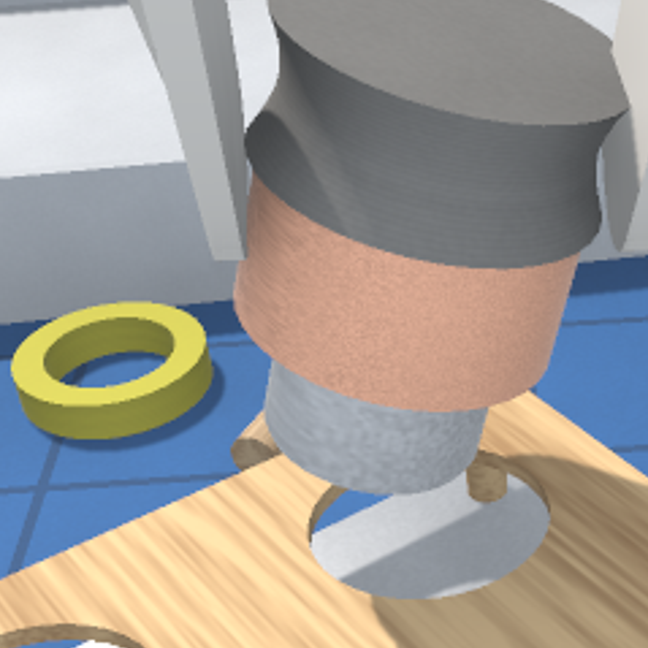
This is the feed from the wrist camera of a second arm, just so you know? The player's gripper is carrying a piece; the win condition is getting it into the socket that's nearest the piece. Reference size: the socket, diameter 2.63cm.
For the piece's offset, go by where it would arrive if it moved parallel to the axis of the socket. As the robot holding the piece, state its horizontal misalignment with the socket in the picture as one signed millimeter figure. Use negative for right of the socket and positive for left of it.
+5 mm

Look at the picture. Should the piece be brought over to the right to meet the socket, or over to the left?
right

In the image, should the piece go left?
No

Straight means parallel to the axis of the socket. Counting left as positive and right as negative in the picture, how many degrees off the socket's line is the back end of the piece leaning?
-17°

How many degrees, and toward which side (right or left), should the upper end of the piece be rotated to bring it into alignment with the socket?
17° to the left

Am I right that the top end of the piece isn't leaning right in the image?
No

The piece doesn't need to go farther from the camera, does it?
No, it doesn't.

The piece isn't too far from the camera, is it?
Yes, it is.
